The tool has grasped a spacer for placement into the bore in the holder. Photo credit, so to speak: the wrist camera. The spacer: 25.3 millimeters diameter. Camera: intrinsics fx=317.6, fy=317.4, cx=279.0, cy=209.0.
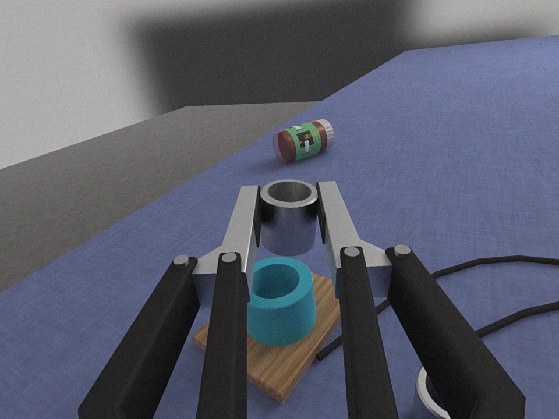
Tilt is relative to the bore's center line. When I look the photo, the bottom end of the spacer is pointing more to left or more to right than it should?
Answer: left

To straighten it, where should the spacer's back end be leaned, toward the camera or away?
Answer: It should be leaned away from the camera.

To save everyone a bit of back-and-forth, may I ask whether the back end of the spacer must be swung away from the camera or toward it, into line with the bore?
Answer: Away

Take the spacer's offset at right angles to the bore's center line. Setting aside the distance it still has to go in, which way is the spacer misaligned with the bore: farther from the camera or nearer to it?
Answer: Nearer

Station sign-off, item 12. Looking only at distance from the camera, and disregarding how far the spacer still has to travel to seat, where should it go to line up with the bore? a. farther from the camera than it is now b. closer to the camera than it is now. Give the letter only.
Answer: a

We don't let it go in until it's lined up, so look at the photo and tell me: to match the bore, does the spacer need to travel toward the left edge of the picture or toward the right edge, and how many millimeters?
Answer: Toward the left edge, 9.9 mm

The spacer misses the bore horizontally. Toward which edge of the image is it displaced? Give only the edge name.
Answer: right

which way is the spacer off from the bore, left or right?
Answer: right
